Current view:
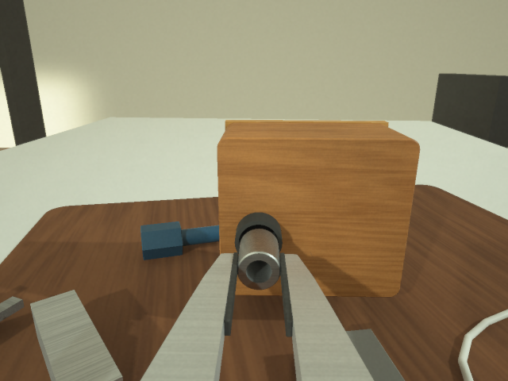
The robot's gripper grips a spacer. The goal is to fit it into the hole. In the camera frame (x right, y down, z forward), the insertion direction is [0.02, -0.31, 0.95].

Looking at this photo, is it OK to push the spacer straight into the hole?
Yes. It's lined up and straight, so slide it straight in.
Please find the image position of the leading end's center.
[259, 246]
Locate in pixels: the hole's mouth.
[258, 242]
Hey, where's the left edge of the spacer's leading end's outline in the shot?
[239, 246]
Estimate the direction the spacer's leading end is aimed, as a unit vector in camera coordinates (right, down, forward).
[0.02, -0.32, 0.95]
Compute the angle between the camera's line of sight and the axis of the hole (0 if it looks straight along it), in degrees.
26
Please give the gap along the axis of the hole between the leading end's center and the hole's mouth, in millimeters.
2.7
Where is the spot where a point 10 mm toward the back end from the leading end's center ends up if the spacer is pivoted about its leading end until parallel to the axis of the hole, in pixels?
[258, 259]
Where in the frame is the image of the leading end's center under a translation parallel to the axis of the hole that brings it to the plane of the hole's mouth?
[259, 243]
